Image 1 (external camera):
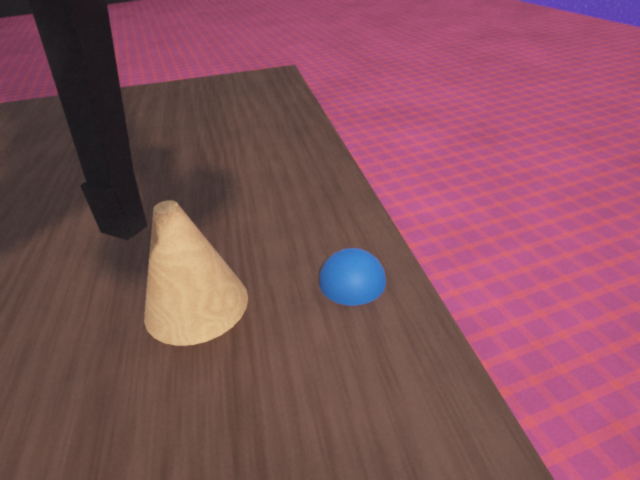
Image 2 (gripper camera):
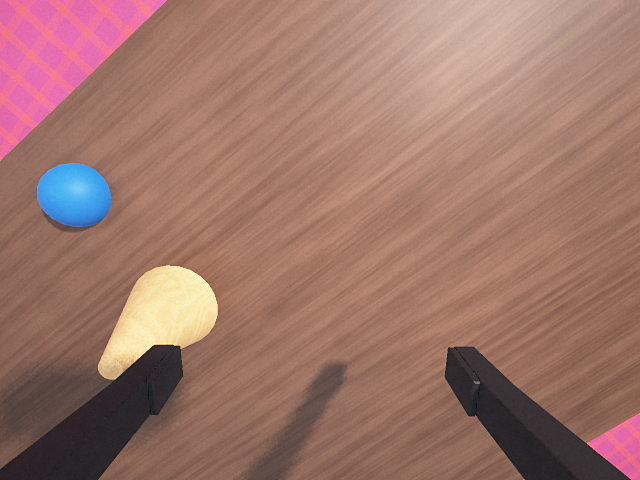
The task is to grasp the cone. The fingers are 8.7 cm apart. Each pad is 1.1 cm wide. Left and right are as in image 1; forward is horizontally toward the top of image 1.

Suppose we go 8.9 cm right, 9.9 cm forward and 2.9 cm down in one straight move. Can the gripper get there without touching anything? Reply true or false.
true
